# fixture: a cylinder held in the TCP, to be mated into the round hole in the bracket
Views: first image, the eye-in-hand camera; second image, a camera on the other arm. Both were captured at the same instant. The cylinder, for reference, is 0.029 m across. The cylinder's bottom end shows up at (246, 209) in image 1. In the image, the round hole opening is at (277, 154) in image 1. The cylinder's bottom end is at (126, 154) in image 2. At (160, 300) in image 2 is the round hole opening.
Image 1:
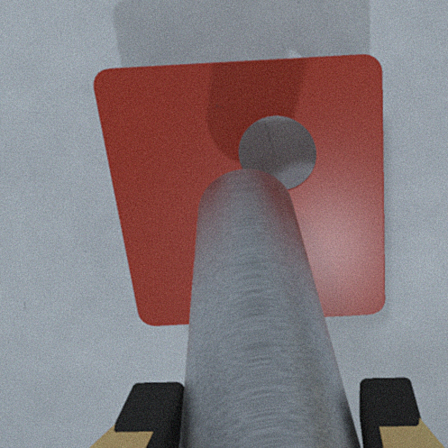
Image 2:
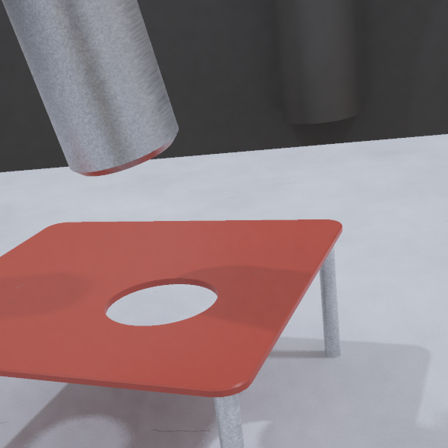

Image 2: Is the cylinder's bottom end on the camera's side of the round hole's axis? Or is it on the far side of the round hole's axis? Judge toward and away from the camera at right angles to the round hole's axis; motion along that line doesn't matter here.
Far side
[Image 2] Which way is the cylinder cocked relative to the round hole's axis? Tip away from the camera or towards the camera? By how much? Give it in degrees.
4° away
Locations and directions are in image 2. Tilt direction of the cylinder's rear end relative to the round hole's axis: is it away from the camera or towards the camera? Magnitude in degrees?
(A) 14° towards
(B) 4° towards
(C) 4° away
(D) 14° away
B
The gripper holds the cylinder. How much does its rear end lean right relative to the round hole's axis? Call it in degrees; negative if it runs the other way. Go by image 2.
-10
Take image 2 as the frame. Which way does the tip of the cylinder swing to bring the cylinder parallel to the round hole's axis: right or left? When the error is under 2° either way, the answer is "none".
Left
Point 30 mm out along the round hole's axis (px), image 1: (271, 179)
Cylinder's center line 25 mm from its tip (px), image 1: (250, 252)
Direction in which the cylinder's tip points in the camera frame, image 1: [-0.17, -0.44, 0.88]
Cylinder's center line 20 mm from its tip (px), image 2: (98, 77)
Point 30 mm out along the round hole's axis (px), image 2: (142, 187)
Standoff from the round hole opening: 36.3 mm
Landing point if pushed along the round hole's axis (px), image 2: (148, 286)
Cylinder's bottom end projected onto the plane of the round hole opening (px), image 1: (257, 175)
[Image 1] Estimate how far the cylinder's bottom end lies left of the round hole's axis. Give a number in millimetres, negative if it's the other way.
+5.1
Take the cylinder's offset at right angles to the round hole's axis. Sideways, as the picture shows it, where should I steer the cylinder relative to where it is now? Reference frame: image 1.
Further right
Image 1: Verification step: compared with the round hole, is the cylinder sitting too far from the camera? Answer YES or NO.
YES
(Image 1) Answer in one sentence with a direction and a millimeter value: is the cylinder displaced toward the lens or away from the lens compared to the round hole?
It is displaced 9.8 mm away from the lens.
